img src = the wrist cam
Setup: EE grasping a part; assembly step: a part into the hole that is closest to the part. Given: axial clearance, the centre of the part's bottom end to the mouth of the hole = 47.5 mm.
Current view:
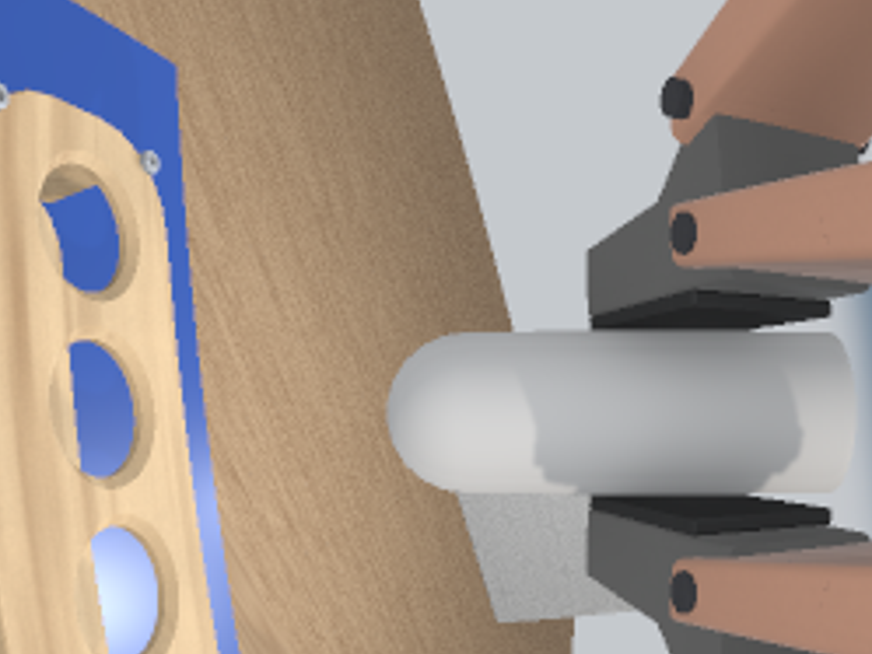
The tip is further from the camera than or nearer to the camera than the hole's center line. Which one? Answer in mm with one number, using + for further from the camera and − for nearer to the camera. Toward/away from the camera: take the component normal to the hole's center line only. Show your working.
Tip at (389, 412), hole at (105, 406)
Gap along the axis ≈ 47.5 mm
Pushed straight in, it lands at (132, 451)
Its miss has a component of 18.9 px further from the camera
Scale that way ≈ 3.68 px/mm
Offset = 18.9 / 3.68 = 5.1 mm
So: +5.1
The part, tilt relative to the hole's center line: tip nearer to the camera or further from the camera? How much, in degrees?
7 deg nearer
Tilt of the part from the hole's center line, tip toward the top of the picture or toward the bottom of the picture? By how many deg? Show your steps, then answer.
Tip at (389, 412)
50 mm back along its center line: (737, 412)
If it were straight, that would be at (740, 359)
The difference has a component of 55.3 px toward the bottom of the picture
At about 7.29 px/mm, that's 55.3 / 7.29 = 7.6 mm
Its tail end leans asin(7.6 / 50) = 9° that way, so its tip points toward the top of the picture
So: 9 deg up
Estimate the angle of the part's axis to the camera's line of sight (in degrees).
78
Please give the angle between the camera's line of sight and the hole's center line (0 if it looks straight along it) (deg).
50
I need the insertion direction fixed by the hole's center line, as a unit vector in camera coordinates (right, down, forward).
[-0.93, 0.14, 0.34]
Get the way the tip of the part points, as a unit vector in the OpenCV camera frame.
[-0.98, 0.00, 0.22]
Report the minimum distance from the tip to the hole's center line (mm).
9.8
